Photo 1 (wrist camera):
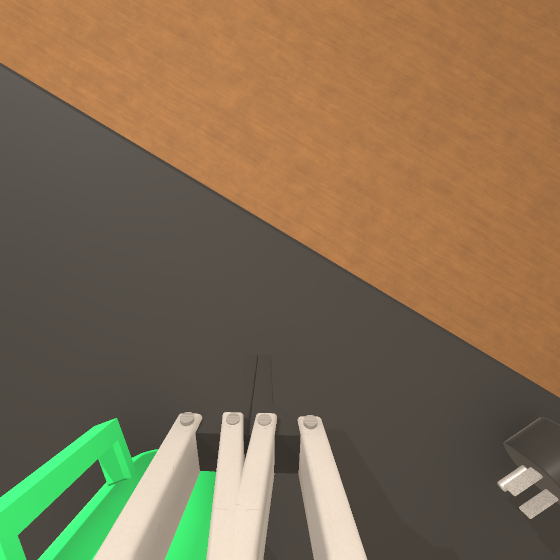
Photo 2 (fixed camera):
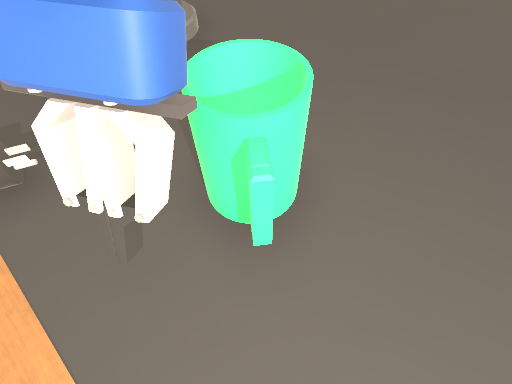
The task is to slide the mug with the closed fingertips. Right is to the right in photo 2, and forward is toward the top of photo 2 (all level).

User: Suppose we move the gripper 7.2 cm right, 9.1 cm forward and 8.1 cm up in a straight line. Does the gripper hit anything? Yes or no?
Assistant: Yes
